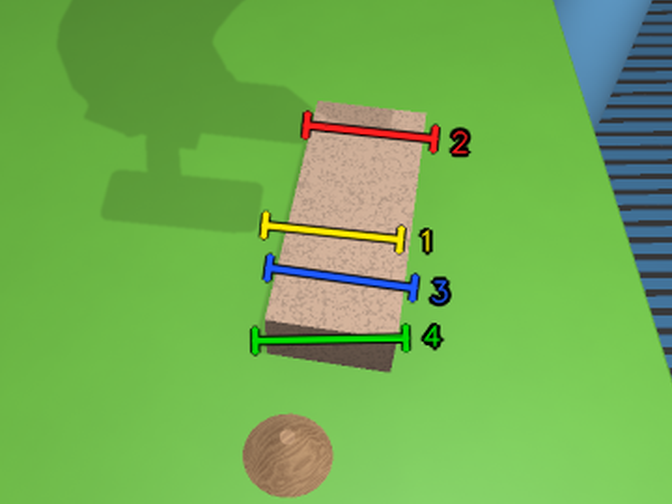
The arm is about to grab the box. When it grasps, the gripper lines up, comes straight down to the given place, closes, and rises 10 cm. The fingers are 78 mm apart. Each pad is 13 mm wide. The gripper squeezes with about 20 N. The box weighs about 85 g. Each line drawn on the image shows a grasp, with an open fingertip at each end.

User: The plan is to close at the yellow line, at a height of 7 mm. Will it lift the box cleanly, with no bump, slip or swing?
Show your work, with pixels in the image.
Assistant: Open fingertips: (264, 225) and (400, 239)
Way in: a finger hits the box at (408, 218).
Answer: No
